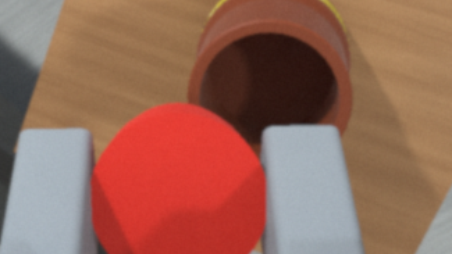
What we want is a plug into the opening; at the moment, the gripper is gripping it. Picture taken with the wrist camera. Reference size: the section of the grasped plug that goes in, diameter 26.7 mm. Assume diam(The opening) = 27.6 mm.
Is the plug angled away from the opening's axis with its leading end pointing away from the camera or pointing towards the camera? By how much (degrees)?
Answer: 9° away

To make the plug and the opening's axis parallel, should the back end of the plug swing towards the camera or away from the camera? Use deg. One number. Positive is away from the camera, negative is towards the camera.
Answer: +9

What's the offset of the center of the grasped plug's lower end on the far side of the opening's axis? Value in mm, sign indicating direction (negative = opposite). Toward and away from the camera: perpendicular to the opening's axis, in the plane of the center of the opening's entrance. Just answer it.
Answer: +10.8

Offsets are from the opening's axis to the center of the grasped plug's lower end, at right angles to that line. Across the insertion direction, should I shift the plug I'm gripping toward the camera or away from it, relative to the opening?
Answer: I should shift it toward the camera.

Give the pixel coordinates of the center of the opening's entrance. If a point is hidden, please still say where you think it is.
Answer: [268, 99]

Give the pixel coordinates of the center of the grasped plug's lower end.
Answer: [177, 165]

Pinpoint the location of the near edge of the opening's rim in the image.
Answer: [284, 34]

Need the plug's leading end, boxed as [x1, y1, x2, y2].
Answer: [113, 103, 241, 227]

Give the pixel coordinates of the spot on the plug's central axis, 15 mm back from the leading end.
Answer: [177, 187]

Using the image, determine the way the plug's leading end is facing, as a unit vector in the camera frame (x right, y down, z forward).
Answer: [0.07, -0.14, 0.99]

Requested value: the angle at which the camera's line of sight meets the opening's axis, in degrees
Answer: 17

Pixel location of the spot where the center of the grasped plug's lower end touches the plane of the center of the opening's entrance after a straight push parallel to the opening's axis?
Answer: [189, 132]
